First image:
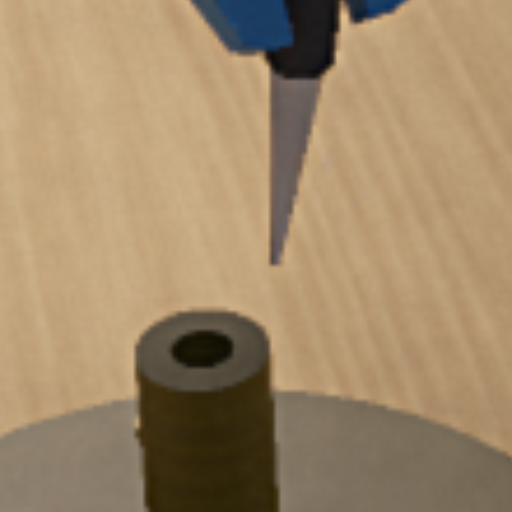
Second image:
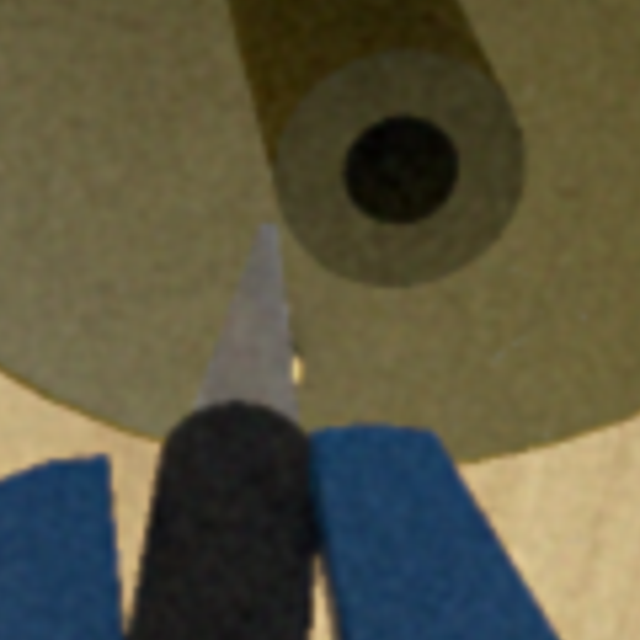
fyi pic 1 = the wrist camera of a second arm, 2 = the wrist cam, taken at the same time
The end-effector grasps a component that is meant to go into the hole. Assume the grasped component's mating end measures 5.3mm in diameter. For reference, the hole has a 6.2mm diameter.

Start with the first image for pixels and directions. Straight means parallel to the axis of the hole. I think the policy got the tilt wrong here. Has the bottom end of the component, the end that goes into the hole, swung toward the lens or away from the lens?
toward
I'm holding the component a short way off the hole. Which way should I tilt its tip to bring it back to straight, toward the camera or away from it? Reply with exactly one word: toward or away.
away
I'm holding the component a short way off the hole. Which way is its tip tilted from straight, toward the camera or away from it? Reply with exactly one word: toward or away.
toward
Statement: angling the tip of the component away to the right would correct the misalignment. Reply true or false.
true
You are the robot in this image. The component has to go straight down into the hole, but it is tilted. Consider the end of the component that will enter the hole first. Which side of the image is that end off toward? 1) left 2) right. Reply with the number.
1
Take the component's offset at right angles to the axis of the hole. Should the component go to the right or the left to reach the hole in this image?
The left
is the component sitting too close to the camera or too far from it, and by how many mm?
too far from the camera, 2.2 mm
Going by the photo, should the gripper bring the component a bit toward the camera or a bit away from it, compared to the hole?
A bit toward the camera, 2.2 mm.
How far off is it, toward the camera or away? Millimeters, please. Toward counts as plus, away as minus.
-2.2 mm
